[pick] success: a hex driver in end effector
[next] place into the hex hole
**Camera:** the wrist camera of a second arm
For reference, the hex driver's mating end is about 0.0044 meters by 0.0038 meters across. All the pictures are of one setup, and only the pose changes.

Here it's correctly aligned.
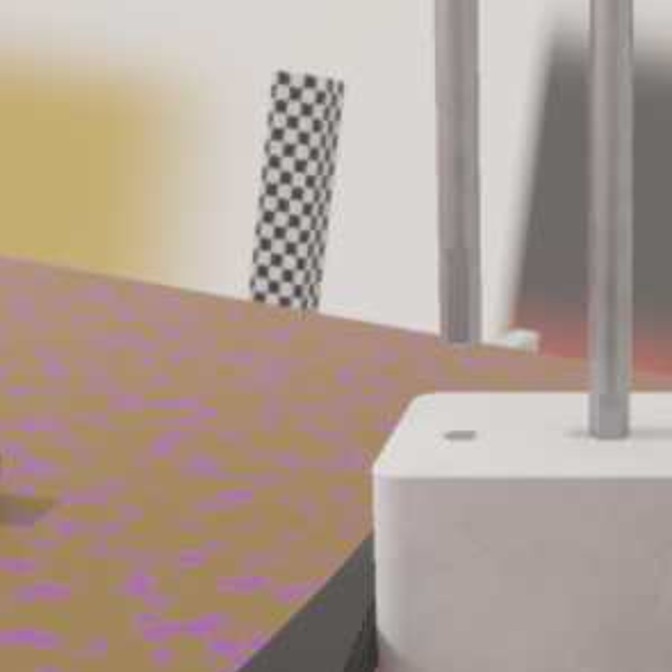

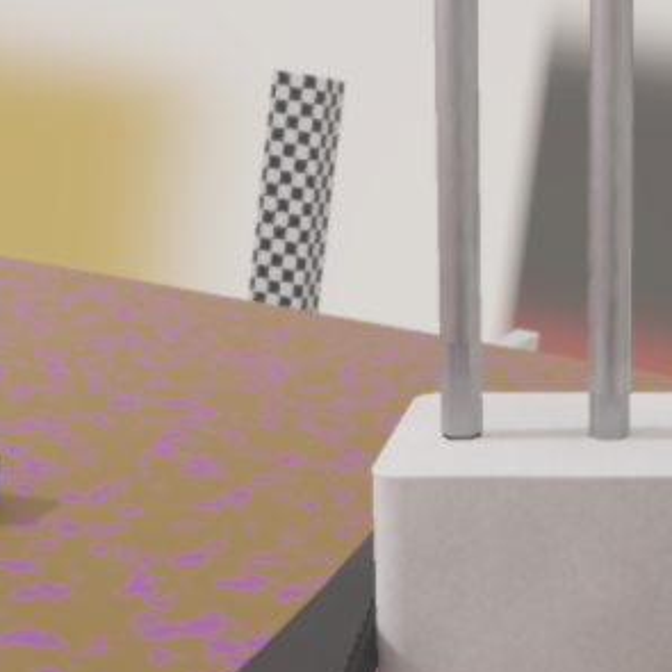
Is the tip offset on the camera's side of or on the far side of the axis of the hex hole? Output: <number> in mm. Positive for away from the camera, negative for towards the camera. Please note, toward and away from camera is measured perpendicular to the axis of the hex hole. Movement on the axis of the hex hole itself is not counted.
0
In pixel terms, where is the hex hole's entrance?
[462, 435]
